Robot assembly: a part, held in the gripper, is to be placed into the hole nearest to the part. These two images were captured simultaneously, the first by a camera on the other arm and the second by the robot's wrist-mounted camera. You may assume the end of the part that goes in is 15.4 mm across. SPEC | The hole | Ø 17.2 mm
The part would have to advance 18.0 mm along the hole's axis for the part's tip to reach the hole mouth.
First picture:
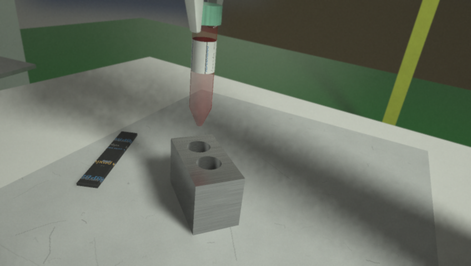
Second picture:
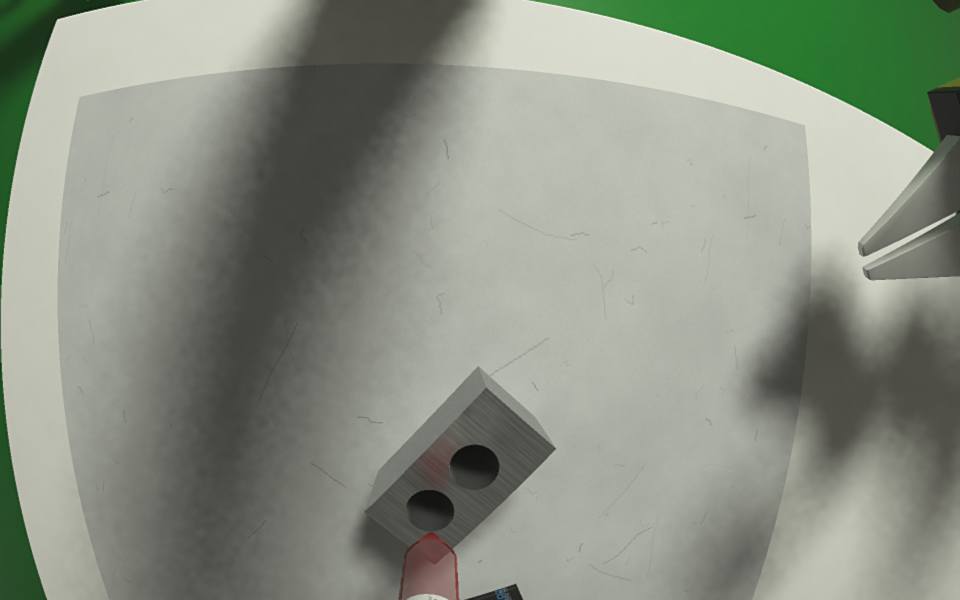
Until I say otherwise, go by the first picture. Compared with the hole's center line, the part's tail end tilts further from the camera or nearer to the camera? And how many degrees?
0°

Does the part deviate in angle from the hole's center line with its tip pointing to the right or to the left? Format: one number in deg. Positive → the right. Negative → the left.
0

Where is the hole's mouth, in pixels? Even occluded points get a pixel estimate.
[198, 146]

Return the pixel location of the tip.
[199, 125]

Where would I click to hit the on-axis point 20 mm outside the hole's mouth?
[200, 122]

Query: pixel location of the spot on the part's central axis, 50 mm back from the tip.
[203, 55]

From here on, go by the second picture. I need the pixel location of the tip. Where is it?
[431, 537]

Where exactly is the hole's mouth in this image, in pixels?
[429, 511]

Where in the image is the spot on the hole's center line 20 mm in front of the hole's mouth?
[428, 540]

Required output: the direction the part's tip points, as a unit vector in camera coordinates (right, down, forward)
[-0.07, -0.04, 1.00]

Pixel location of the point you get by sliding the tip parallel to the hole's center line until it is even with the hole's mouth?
[432, 511]

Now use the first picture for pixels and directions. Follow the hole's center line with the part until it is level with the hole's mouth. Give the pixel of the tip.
[198, 147]

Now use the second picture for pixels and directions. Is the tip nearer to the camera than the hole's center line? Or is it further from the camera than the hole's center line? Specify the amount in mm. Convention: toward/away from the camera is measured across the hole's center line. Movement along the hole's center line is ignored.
further, 0.1 mm
